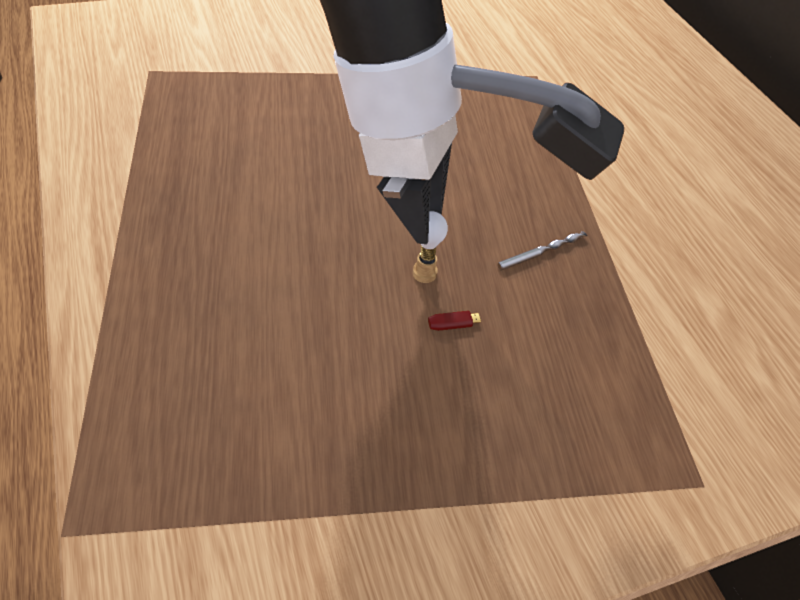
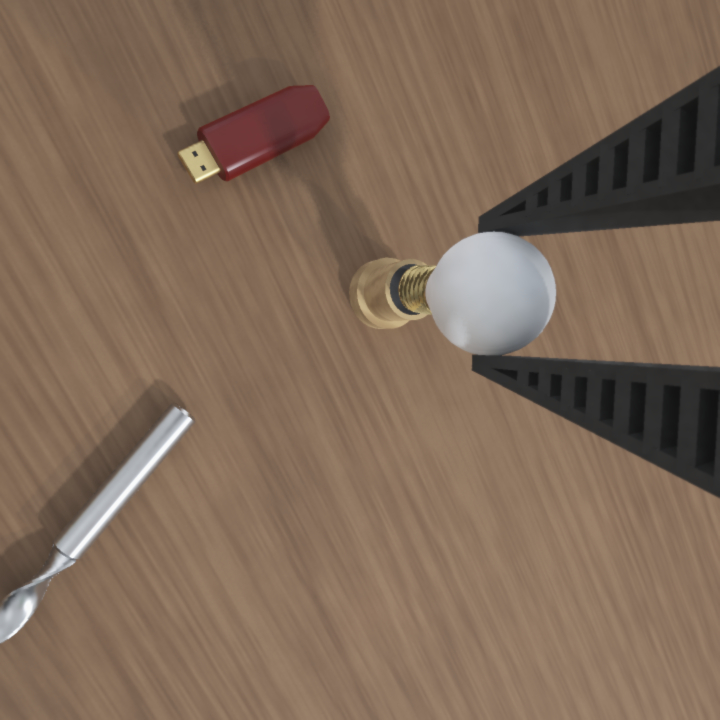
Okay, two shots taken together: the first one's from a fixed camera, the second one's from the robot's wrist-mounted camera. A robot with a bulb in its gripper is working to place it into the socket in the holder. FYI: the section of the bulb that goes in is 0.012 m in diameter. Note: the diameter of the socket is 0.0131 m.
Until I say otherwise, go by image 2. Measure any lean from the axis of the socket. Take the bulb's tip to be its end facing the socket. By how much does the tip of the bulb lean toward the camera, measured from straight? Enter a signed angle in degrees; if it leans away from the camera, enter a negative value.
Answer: 4°
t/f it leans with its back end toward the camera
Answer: false
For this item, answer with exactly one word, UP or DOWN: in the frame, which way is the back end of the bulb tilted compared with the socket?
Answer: DOWN
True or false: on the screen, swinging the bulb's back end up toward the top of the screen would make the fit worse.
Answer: False
